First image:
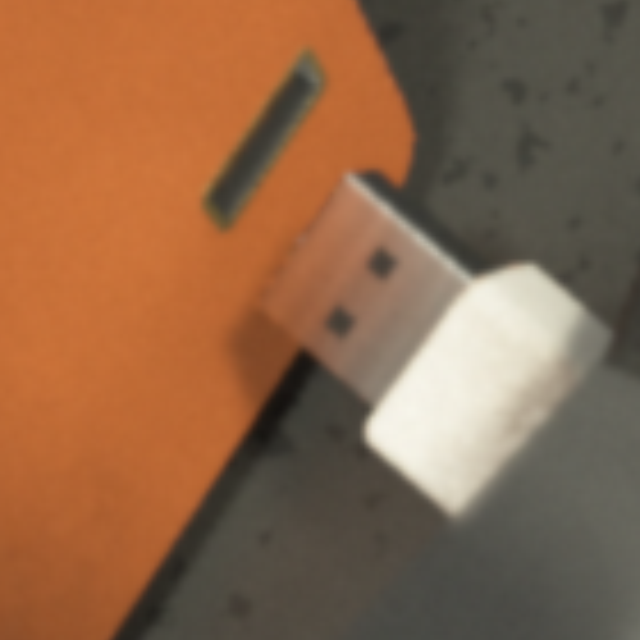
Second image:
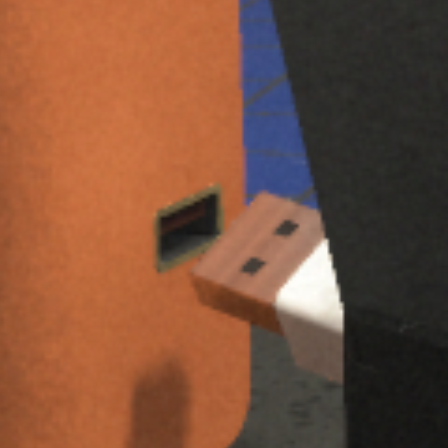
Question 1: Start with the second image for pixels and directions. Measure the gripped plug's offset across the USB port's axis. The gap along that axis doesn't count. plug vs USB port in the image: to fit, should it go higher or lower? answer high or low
high
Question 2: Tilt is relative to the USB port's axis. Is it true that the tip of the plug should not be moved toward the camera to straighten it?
No
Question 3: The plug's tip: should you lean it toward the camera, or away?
toward
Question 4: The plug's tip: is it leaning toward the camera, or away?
away
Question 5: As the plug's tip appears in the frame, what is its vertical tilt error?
Tip tilted up
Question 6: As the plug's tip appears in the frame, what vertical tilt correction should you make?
Tip tilted down
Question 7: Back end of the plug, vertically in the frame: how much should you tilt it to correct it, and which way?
12°, up
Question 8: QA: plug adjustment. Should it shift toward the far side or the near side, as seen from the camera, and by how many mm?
Far side, 4.3 mm
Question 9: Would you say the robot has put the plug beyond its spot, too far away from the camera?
No
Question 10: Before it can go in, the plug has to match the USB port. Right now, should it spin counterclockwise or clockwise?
clockwise
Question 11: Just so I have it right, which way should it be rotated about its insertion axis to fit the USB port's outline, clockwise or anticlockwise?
Clockwise
